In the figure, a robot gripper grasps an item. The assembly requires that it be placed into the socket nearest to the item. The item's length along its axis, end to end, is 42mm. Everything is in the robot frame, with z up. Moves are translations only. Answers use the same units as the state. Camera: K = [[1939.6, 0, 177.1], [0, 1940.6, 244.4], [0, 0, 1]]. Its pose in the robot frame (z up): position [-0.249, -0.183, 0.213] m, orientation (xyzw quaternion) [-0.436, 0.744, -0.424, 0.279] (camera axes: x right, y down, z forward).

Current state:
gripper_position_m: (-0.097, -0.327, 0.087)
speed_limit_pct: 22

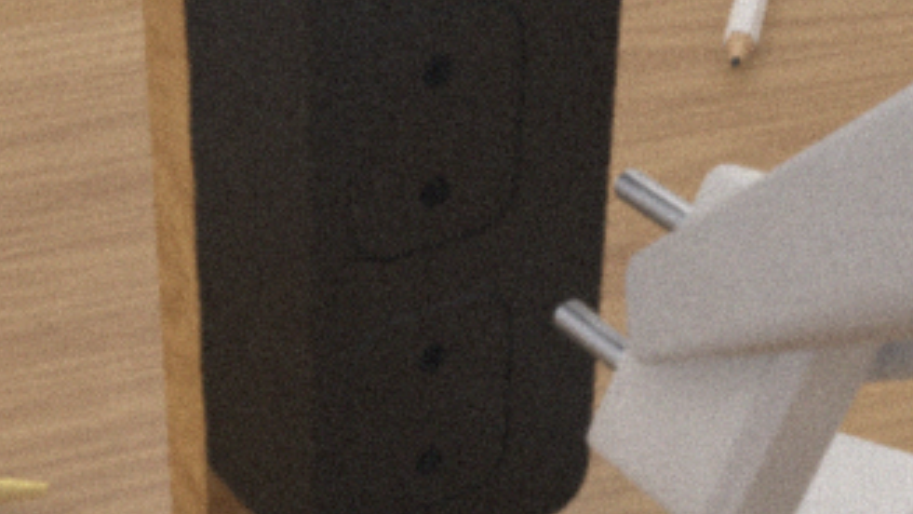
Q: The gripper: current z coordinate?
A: 0.087
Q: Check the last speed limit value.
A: 22%
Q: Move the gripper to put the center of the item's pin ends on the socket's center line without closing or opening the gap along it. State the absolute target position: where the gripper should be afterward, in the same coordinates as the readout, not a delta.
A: (-0.097, -0.325, 0.091)
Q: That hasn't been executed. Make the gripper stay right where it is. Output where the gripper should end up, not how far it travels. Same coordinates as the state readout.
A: (-0.097, -0.327, 0.087)
